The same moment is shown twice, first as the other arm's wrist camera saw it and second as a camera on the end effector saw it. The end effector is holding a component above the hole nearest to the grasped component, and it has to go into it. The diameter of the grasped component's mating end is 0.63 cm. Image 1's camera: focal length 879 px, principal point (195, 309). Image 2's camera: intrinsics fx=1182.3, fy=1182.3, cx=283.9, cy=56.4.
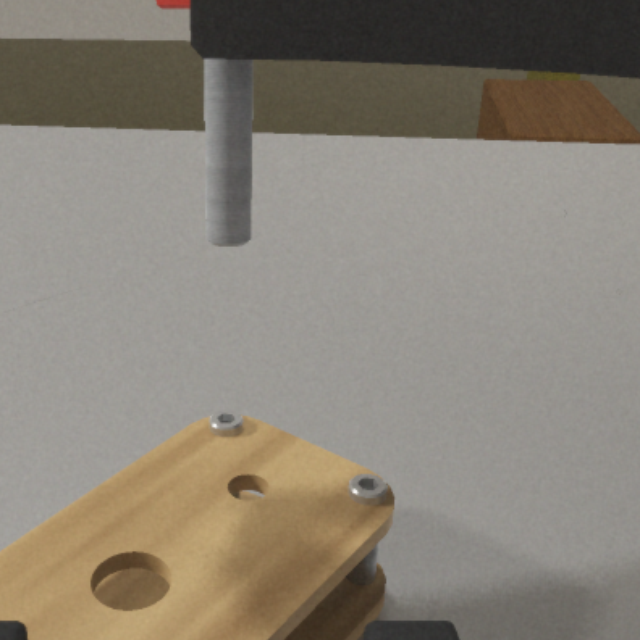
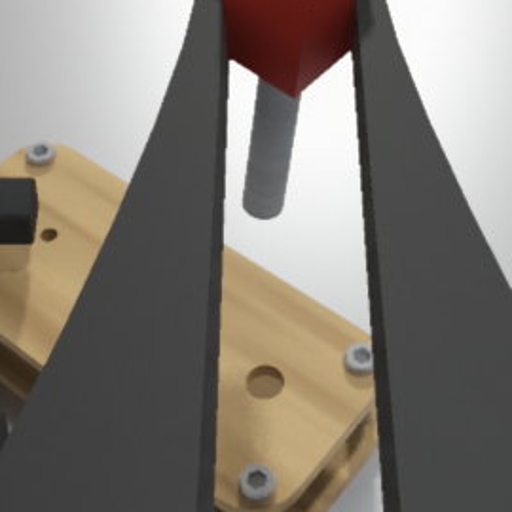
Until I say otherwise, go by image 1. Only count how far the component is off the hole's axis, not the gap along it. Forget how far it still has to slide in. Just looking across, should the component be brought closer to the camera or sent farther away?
closer

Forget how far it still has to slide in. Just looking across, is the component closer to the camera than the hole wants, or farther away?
farther away

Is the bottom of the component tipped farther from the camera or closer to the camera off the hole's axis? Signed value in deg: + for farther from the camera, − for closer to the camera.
-7

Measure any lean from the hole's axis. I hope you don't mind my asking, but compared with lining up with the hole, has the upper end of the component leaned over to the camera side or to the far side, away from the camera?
Far side
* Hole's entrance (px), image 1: (248, 487)
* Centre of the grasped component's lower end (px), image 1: (228, 241)
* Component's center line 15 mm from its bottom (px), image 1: (228, 133)
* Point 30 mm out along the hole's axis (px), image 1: (249, 321)
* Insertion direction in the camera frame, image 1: [0.02, 0.89, 0.45]
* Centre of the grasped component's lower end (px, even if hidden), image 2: (262, 206)
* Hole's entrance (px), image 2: (264, 382)
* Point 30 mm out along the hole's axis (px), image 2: (259, 273)
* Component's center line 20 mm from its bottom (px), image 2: (276, 111)
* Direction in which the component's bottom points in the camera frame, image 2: [-0.11, 0.74, 0.67]
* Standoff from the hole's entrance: 42 mm
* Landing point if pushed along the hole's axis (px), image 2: (269, 366)
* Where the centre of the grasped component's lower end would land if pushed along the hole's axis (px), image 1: (229, 483)

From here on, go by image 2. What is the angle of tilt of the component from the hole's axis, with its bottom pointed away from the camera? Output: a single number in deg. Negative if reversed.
0
